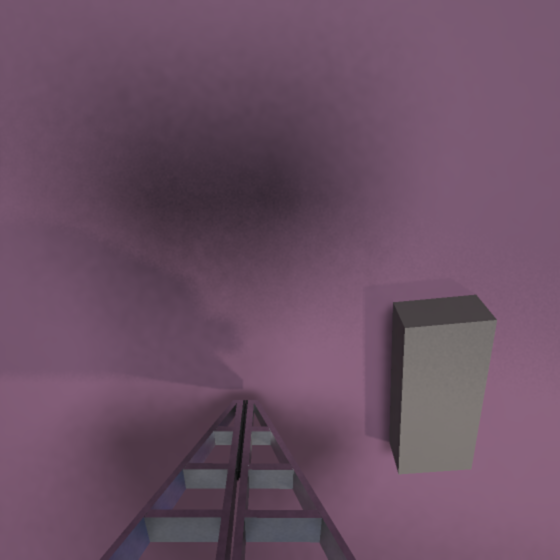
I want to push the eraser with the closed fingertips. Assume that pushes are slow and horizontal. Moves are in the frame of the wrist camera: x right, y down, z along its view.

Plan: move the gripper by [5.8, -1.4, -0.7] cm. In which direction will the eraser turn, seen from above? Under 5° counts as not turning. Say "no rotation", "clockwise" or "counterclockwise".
clockwise

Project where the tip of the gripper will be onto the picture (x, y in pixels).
[435, 366]

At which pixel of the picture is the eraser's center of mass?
[434, 390]

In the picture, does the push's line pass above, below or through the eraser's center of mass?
Above it
